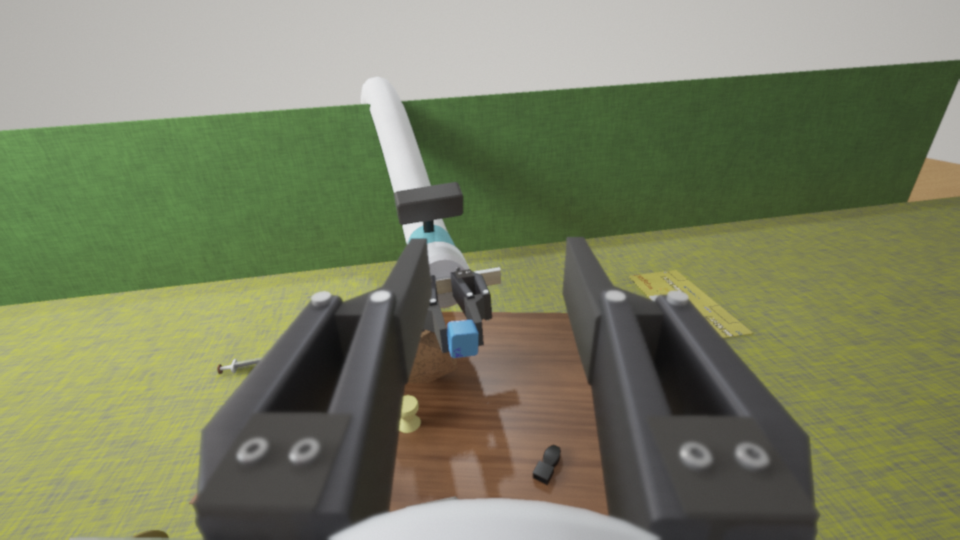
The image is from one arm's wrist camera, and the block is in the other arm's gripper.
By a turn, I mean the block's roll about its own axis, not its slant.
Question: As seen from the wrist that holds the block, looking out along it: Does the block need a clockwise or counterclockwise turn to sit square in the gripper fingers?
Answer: clockwise
